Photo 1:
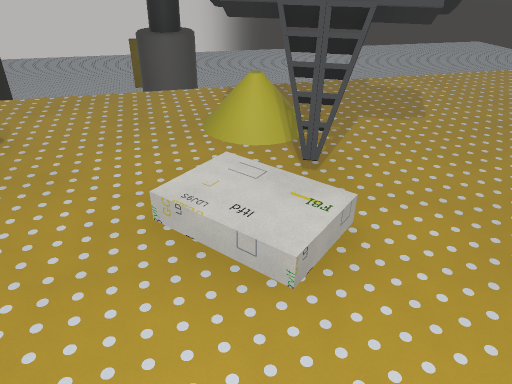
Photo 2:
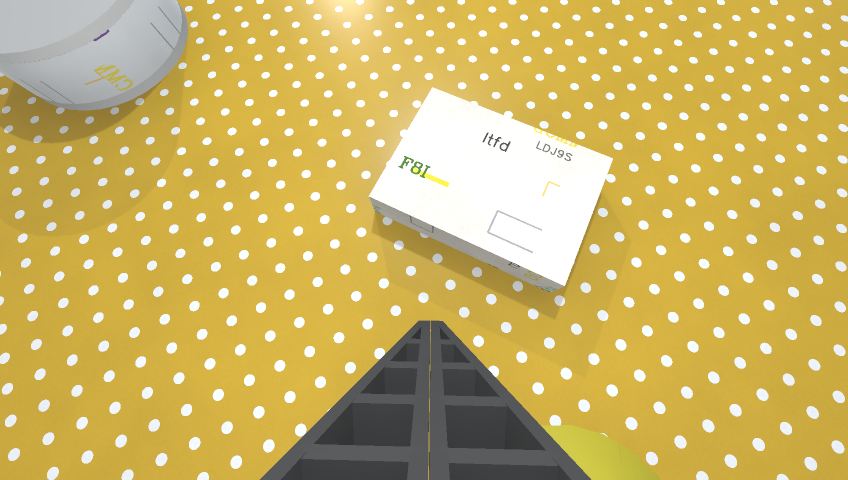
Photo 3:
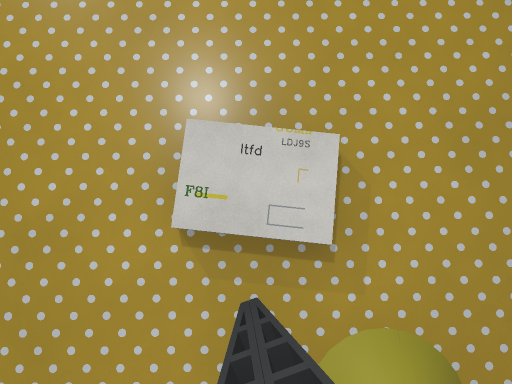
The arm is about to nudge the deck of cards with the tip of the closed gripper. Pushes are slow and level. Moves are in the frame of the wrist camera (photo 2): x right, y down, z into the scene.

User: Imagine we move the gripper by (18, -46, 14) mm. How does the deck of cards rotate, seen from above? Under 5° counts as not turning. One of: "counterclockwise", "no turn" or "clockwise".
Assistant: no turn
